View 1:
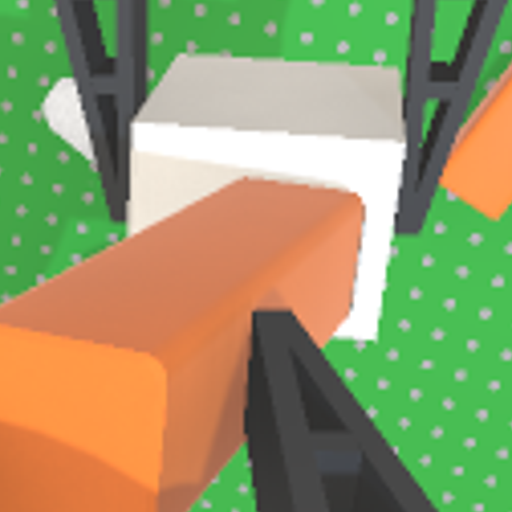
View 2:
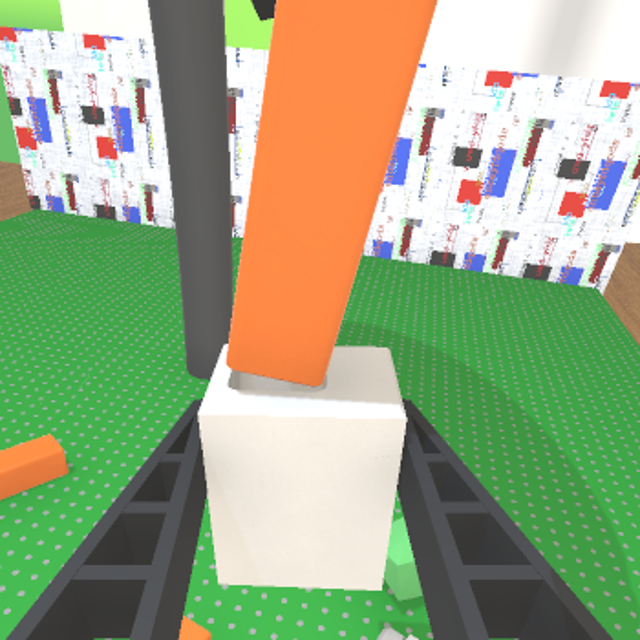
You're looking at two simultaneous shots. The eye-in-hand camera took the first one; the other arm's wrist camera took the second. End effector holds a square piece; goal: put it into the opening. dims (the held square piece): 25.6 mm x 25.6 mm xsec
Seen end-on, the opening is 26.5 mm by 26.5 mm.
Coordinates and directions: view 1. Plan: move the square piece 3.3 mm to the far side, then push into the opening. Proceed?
No. Tilt the square piece's back end 12.2° right and 6.7° to the far side, pivoting on its tip. Then make that move, and guide it straight in.
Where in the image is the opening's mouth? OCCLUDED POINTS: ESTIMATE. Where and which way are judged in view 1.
(290, 255)
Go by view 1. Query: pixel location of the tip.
(290, 250)
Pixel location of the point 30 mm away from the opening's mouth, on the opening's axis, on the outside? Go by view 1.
(280, 316)
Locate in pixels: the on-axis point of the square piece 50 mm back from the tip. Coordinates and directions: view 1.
(209, 317)
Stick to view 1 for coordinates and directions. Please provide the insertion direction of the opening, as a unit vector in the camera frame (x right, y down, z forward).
[0.22, -0.47, 0.86]
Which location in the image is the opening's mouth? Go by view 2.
(279, 368)
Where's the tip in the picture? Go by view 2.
(277, 353)
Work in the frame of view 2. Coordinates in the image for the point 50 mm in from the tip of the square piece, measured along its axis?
(321, 153)
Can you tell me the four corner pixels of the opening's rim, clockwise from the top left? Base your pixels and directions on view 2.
(238, 347), (325, 349), (326, 392), (225, 389)
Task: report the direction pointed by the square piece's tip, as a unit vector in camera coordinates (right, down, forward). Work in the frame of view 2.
[-0.20, 0.72, 0.66]
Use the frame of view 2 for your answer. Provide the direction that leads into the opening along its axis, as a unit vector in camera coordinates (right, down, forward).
[0.00, 0.82, 0.57]
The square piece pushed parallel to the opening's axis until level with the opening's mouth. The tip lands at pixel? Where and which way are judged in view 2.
(278, 373)
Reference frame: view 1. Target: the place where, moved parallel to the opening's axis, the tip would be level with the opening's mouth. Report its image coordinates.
(292, 239)
